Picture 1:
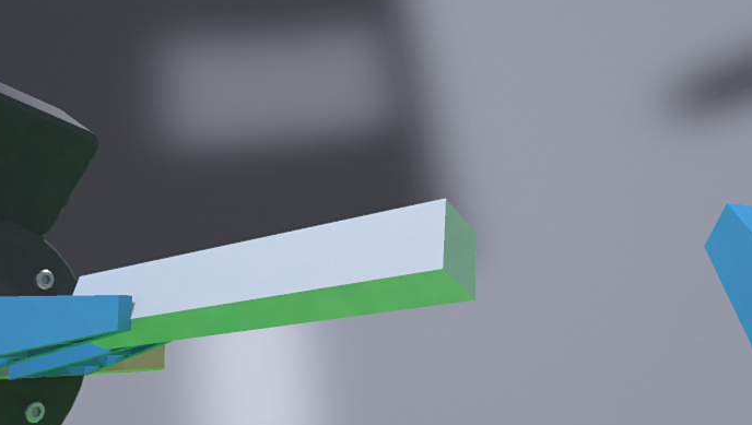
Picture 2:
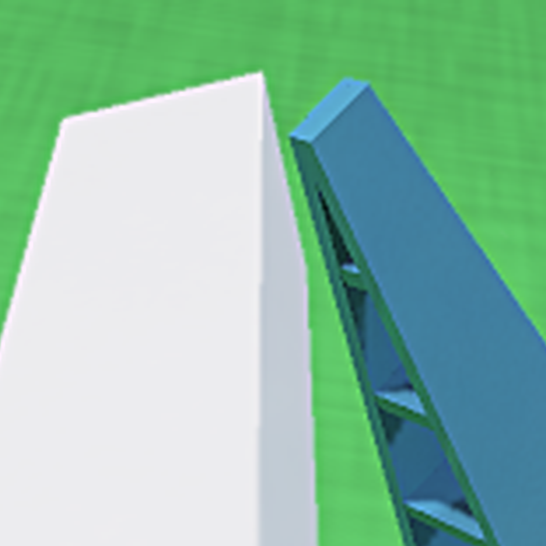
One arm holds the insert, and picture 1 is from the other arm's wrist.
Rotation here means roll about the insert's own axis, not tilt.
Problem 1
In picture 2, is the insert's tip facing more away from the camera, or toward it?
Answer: away

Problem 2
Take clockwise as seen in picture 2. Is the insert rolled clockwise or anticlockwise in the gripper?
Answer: anticlockwise

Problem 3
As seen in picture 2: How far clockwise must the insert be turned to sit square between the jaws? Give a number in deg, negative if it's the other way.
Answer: 19

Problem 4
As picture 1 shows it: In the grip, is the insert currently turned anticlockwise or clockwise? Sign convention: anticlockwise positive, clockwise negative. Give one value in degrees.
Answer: -19

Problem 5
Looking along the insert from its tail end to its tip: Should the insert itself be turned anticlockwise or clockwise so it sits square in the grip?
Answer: clockwise
